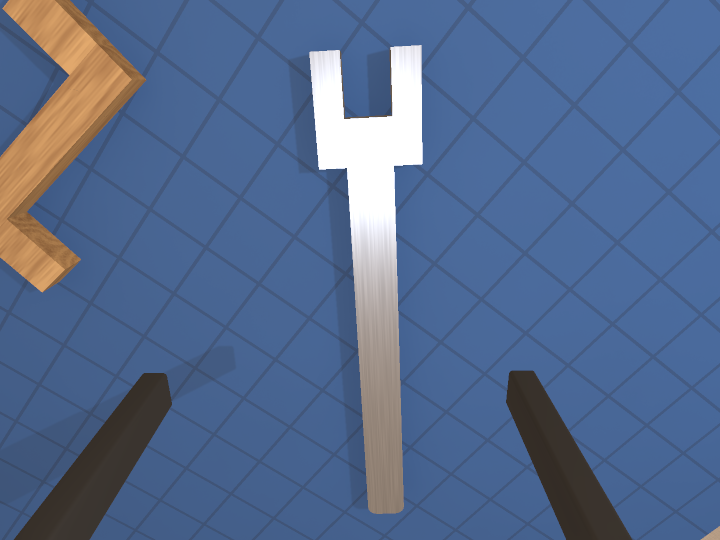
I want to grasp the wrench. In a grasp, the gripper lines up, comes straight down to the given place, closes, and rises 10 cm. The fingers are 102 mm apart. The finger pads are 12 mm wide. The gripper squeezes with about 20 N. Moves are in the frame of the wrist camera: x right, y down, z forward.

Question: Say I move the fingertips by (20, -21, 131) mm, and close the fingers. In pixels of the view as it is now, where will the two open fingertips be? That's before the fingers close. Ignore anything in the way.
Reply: (293, 296) and (472, 294)

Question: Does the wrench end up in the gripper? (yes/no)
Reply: yes
